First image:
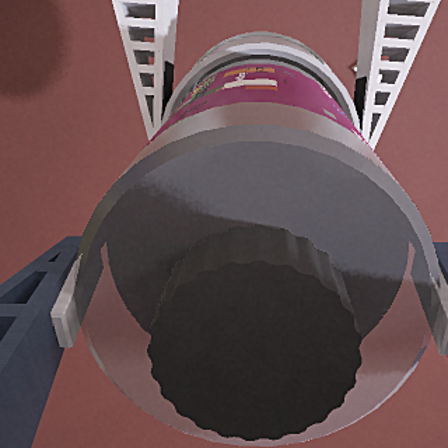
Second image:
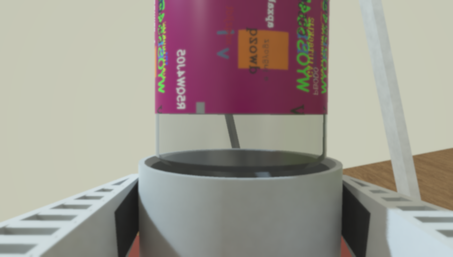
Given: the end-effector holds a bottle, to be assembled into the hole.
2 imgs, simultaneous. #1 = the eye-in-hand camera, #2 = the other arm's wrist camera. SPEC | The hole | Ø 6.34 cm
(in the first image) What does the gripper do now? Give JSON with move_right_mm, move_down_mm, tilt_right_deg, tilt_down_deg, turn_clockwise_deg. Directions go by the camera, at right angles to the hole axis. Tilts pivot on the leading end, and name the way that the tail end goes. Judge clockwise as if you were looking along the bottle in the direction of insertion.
{"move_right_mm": 0.2, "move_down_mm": 0.4, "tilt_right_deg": 0, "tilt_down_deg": 0, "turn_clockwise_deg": 0}
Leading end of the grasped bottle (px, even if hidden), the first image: (259, 146)
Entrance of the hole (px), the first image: (260, 147)
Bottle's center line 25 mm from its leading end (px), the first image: (258, 166)
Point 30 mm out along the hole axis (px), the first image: (259, 171)
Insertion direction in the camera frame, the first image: [0.02, -0.33, 0.94]
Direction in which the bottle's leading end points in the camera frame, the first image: [0.02, -0.33, 0.94]
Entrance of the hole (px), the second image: (239, 159)
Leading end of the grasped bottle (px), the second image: (239, 158)
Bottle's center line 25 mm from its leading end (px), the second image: (240, 89)
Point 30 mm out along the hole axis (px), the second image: (239, 76)
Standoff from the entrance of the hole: 0.3 mm
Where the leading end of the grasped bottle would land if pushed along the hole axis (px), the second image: (239, 159)
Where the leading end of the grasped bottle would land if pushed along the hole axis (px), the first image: (259, 146)
